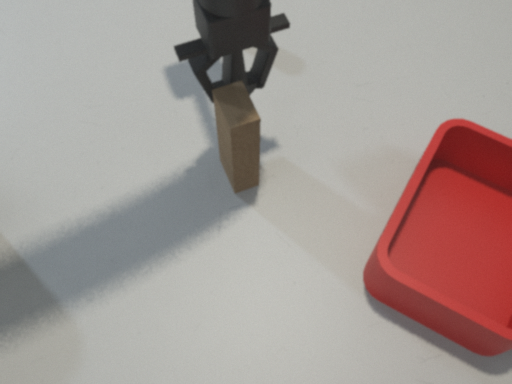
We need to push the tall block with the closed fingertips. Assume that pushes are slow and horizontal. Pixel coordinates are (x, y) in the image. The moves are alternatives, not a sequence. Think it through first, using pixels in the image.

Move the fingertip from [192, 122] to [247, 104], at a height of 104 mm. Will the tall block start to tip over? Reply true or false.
Center of mass: [237, 141]
The push is 104 mm up, and the edge of the base is 12 mm past the center of mass.
Tipping takes table friction over about 0.1, and most tables have more.
Answer: true

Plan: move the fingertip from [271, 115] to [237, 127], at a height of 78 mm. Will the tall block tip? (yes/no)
Center of mass: [237, 141]
The push is 78 mm up, and the edge of the base is 12 mm past the center of mass.
Tipping takes table friction over about 0.2, and most tables have more.
Answer: yes
